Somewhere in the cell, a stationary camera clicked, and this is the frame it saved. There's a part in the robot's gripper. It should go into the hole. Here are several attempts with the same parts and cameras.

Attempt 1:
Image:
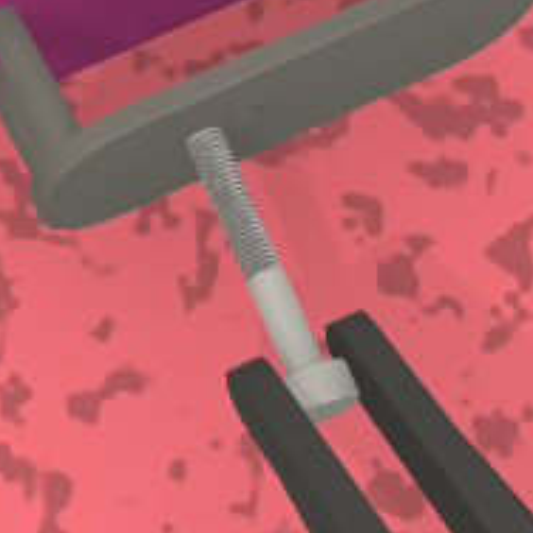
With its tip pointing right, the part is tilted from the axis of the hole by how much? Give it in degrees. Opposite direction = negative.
6.0

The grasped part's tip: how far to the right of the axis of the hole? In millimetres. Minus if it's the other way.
-5.8

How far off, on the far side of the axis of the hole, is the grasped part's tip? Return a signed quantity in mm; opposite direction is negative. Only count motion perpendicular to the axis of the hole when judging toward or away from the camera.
-2.6

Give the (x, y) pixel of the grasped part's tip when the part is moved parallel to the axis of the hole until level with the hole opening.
(201, 133)

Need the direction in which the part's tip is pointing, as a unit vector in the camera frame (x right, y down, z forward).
[-0.35, -0.86, 0.39]

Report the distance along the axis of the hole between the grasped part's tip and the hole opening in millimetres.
0.4 mm

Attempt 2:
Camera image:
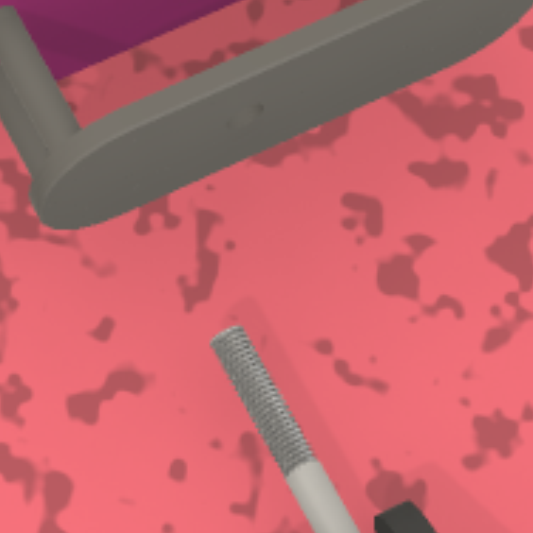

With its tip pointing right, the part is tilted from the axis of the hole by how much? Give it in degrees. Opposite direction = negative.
0.0

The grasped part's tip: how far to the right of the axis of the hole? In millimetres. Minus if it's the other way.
-15.9

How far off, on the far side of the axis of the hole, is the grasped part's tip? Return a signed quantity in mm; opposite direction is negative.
9.1

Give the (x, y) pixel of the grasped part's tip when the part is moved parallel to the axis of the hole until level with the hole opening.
(149, 199)

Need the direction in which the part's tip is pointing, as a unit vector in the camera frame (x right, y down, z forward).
[-0.43, -0.80, 0.42]

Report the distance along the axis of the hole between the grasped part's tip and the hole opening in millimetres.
21.0 mm

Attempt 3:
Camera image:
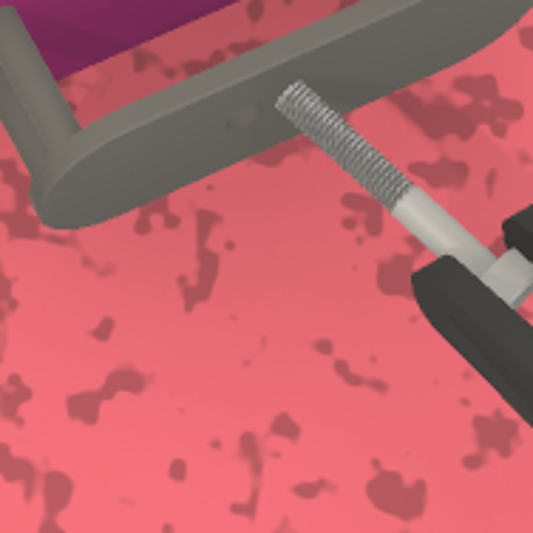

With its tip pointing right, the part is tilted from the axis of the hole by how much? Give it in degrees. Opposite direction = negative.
-16.2

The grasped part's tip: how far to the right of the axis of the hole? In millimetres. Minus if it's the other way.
6.2

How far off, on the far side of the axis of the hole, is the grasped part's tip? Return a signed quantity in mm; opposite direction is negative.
-2.9

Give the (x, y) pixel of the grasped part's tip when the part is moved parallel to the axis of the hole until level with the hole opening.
(283, 85)

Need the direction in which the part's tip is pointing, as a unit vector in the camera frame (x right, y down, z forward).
[-0.68, -0.66, 0.32]

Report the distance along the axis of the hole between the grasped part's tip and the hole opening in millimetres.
1.3 mm

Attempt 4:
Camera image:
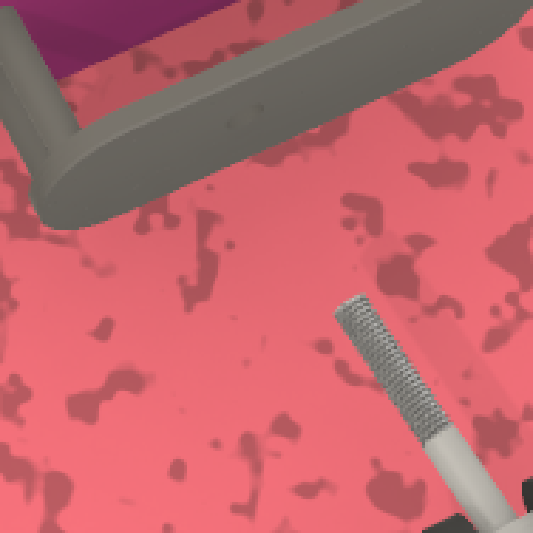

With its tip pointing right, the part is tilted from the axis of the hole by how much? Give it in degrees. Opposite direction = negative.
-3.6

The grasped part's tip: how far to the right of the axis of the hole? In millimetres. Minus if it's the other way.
-0.7

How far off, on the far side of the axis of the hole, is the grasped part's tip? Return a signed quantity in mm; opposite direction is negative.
2.3

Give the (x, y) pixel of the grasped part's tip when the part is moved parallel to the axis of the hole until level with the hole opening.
(243, 124)

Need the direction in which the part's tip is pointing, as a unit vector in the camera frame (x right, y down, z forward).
[-0.49, -0.77, 0.41]

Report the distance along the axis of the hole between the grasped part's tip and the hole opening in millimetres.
27.4 mm

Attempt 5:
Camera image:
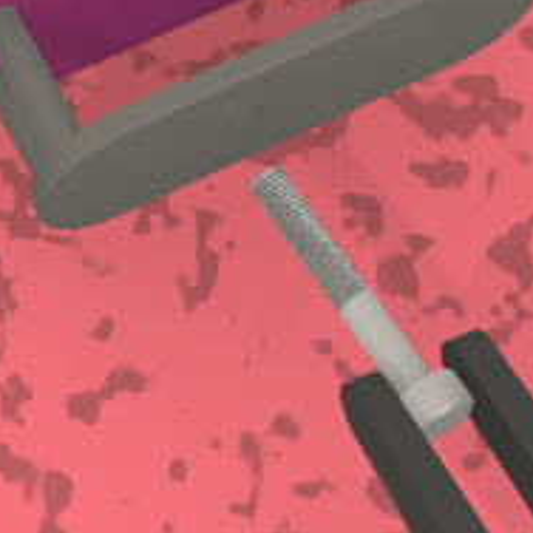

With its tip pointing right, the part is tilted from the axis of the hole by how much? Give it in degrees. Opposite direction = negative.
-5.1

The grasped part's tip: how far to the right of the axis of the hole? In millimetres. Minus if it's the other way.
-1.7

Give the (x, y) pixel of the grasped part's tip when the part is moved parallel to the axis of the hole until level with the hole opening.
(232, 122)

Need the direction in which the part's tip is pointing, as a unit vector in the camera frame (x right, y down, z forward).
[-0.50, -0.74, 0.44]

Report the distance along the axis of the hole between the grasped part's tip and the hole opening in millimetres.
8.6 mm
